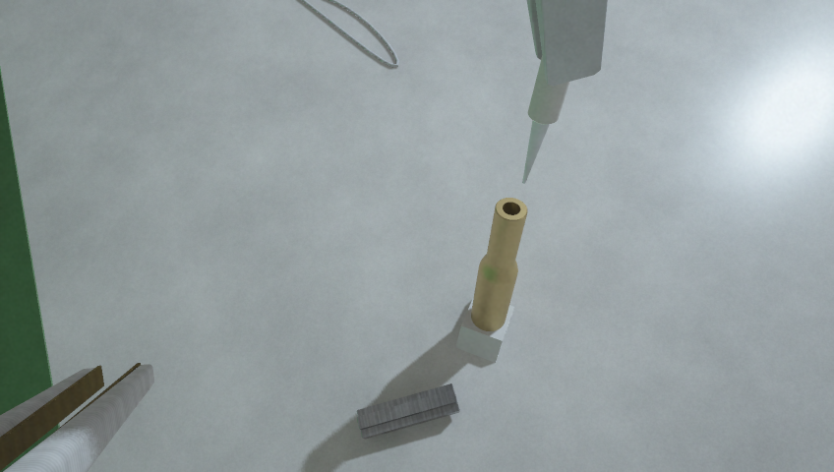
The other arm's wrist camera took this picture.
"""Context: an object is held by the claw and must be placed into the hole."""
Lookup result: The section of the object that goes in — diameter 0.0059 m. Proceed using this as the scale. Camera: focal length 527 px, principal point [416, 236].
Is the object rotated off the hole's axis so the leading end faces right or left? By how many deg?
left, 2 degrees
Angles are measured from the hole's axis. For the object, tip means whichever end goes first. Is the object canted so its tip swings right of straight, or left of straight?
Left
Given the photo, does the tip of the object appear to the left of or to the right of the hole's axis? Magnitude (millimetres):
right, 2.4 mm
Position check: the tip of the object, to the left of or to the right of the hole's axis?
right
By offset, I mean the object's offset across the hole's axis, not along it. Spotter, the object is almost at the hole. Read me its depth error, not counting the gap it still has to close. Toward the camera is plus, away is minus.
-0.9 mm
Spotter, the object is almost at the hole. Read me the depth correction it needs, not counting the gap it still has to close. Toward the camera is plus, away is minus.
+0.9 mm
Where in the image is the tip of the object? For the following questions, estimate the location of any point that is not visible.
[523, 182]
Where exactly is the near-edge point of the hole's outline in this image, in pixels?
[510, 214]
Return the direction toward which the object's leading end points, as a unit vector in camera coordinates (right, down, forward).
[-0.05, 0.64, 0.77]
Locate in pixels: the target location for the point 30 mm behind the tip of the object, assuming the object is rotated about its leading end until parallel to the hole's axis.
[539, 113]
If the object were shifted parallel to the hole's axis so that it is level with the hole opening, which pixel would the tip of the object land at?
[518, 208]
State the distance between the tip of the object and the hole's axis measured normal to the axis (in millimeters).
2.5 mm
